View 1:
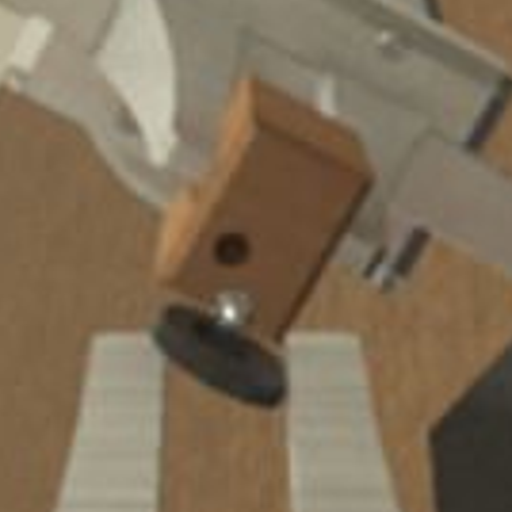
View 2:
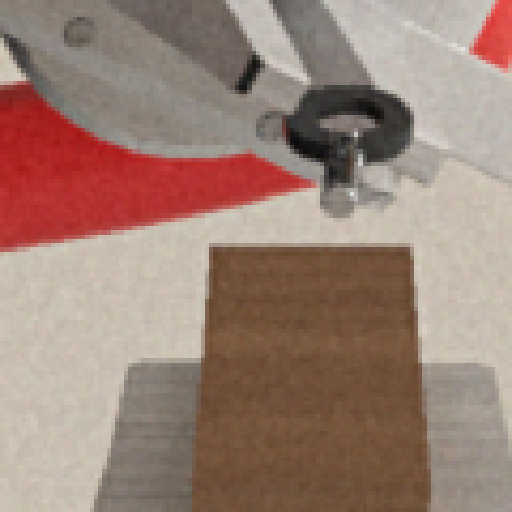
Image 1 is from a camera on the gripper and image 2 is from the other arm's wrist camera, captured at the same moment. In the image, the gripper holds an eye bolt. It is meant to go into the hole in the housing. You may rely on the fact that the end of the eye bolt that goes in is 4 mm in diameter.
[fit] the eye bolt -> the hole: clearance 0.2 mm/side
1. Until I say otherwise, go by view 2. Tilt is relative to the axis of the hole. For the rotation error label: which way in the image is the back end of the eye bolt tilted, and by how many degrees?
Right, 4°
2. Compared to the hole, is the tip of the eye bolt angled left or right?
Left.
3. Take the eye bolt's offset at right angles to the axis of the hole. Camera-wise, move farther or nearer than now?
Farther
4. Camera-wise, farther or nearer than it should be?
Nearer
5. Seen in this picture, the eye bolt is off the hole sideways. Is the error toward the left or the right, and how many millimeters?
Toward the right, 0.6 mm
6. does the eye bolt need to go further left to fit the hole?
yes
